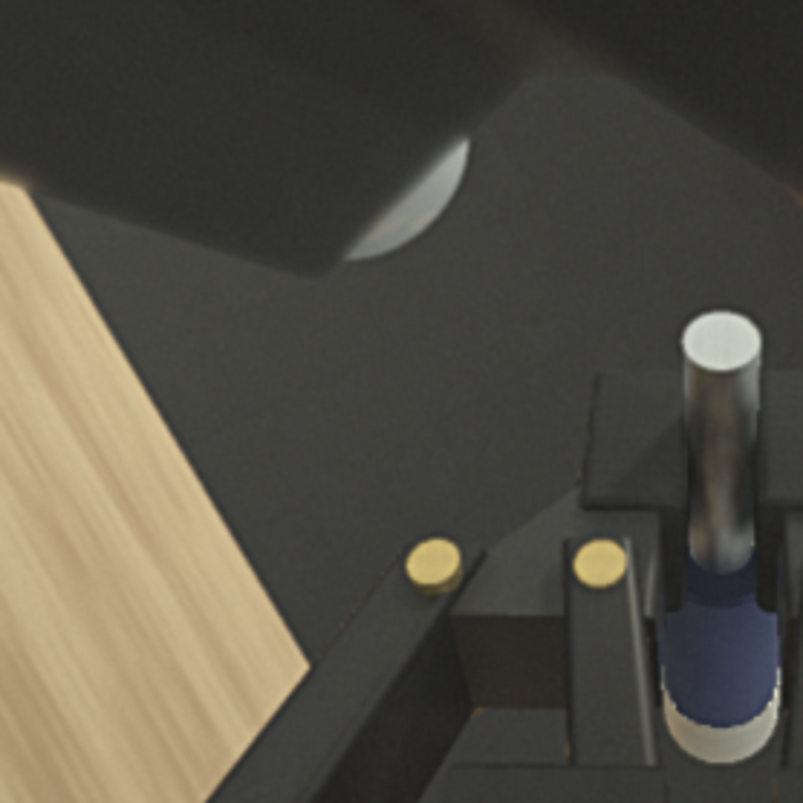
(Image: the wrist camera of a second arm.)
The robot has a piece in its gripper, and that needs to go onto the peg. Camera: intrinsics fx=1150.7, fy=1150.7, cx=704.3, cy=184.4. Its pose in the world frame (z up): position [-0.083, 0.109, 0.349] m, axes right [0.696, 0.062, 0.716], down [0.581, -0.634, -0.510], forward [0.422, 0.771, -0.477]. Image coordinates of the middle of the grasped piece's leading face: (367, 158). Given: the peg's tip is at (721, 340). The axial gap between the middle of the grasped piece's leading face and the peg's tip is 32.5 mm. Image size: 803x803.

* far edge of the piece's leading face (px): (352, 70)
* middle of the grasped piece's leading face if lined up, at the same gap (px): (722, 58)
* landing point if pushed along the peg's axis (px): (439, 447)

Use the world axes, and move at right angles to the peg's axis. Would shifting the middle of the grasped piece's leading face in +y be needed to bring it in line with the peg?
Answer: yes

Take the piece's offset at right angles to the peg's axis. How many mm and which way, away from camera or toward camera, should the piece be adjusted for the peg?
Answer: 8.3 mm away from the camera.

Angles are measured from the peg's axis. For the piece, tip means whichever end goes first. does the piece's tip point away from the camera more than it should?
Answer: yes

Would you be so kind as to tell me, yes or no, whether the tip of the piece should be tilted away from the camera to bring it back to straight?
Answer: No

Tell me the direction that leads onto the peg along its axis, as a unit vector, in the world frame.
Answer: [0.72, 0.00, -0.69]

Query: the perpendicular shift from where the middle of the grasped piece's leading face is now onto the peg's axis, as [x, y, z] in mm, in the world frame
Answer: [16.8, 14.1, 17.6]

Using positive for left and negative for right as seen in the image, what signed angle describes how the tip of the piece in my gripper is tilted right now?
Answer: -16°

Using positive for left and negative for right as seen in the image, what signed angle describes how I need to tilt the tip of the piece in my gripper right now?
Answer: 16°
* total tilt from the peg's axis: 30 degrees
